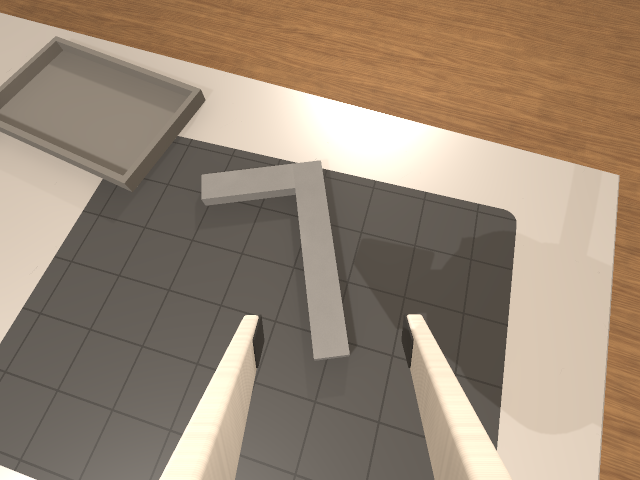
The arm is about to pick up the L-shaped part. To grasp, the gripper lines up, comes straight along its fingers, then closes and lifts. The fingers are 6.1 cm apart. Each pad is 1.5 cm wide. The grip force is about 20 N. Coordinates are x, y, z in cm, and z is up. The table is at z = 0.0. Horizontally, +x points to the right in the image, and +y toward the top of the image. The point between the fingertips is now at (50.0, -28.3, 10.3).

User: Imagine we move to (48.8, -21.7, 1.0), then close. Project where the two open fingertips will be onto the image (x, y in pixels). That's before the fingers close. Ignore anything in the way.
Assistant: (274, 260) and (356, 259)

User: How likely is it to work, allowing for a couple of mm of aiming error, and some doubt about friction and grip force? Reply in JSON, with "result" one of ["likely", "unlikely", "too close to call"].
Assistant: {"result": "likely"}

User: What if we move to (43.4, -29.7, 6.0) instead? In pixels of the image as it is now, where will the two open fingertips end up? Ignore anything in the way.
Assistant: (152, 368) and (265, 368)
